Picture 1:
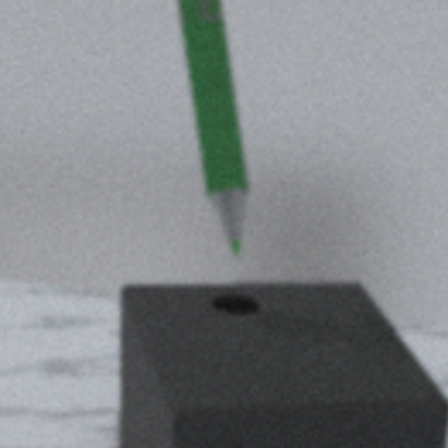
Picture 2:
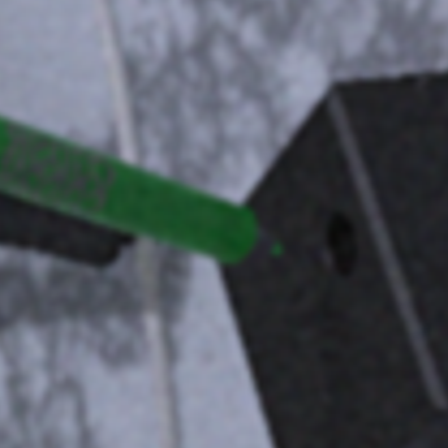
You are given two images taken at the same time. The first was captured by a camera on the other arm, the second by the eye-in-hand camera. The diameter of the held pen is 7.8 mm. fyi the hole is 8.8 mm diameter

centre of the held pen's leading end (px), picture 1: [237, 256]
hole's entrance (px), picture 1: [235, 303]
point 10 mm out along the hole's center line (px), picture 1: [239, 250]
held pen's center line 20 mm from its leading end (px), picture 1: [220, 141]
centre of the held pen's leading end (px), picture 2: [279, 250]
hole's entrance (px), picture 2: [339, 244]
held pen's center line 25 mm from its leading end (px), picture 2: [163, 209]
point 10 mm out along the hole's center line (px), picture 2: [272, 253]
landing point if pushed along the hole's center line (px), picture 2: [339, 242]
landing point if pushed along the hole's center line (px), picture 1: [234, 303]

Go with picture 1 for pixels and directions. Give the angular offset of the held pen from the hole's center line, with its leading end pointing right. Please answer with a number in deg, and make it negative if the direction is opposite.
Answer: 12.1

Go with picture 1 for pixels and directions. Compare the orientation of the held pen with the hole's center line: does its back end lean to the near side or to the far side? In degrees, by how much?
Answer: 31.9° to the far side

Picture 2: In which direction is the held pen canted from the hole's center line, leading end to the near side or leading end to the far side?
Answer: far side
